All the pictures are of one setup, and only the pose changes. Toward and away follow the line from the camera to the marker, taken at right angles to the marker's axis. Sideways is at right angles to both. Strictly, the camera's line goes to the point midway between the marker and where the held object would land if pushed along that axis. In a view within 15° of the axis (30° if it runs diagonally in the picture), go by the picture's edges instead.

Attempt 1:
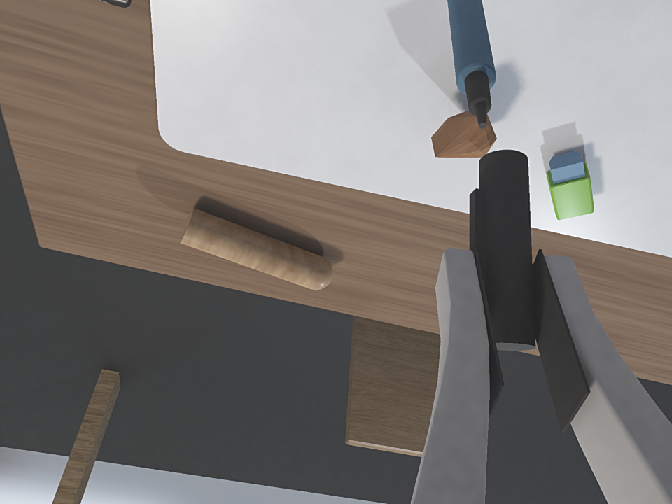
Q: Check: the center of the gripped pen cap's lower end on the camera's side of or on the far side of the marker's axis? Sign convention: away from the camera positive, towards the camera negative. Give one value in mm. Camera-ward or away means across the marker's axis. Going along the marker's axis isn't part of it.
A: -10.8

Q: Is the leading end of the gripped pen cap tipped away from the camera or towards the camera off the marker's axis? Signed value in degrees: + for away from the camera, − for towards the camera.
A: -18

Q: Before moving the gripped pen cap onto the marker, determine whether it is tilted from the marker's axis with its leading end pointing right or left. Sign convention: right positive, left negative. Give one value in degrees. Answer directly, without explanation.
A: 7

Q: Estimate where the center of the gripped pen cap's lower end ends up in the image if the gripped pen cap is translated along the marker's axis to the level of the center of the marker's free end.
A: (491, 93)

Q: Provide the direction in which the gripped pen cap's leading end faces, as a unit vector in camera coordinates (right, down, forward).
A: [0.08, -0.95, 0.30]

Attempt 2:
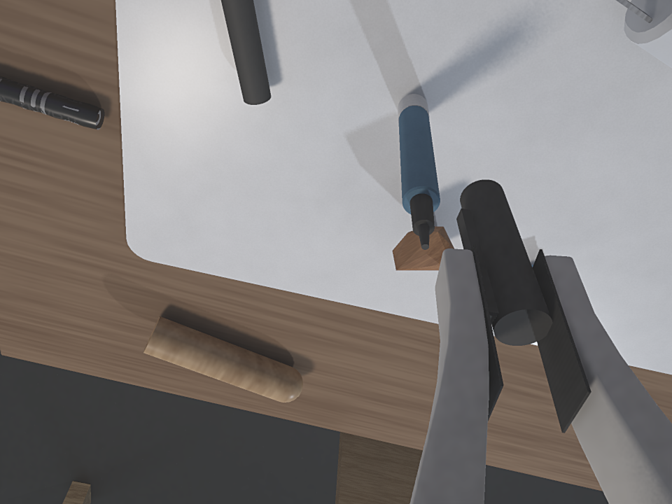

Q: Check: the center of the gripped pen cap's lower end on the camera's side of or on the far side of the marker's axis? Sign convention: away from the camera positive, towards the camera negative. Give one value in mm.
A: -15.4

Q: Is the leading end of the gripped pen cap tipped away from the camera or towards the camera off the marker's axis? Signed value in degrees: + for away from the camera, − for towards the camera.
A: -1

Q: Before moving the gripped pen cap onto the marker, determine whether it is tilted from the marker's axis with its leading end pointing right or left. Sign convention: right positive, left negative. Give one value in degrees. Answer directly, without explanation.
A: -2

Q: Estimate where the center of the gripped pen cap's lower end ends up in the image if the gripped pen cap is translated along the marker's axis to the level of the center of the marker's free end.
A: (481, 195)

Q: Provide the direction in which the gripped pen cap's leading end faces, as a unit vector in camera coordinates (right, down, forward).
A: [0.03, -0.67, 0.74]

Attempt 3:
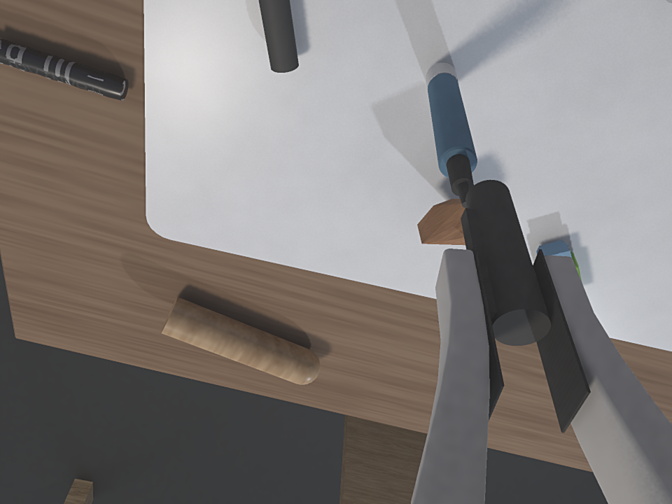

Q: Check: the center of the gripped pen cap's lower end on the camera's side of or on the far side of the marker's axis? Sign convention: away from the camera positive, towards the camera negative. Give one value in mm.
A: -7.0

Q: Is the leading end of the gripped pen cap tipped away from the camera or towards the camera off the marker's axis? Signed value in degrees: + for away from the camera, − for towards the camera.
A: 0

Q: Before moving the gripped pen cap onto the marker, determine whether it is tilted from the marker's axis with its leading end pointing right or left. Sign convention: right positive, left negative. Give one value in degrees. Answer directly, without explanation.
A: 0

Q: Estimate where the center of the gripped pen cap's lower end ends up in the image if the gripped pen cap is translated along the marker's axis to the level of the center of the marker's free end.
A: (483, 180)

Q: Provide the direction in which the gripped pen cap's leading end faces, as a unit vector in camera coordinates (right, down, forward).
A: [0.07, -0.67, 0.74]

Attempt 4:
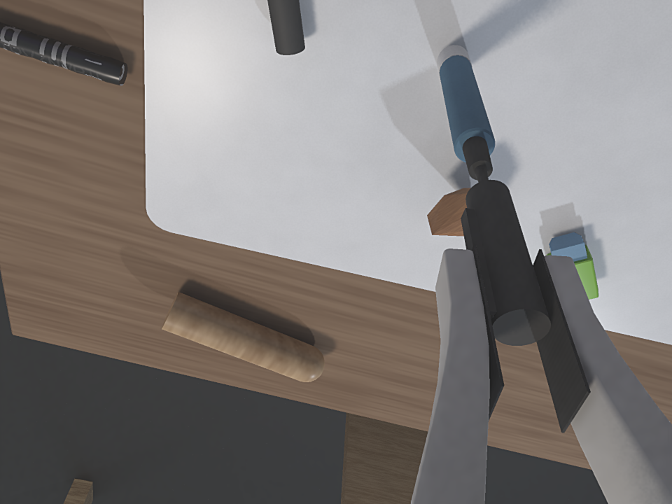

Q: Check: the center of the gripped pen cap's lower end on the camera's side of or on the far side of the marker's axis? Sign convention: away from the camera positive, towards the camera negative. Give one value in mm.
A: 0.0

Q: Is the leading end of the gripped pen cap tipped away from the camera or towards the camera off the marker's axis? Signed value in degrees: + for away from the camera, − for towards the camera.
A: 0

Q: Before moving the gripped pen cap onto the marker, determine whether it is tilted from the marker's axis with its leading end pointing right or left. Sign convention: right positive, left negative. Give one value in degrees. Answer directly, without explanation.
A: 0

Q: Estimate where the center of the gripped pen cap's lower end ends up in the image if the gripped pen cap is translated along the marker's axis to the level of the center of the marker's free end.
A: (485, 188)

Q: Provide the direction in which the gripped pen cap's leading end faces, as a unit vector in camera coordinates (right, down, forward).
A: [0.07, -0.67, 0.74]
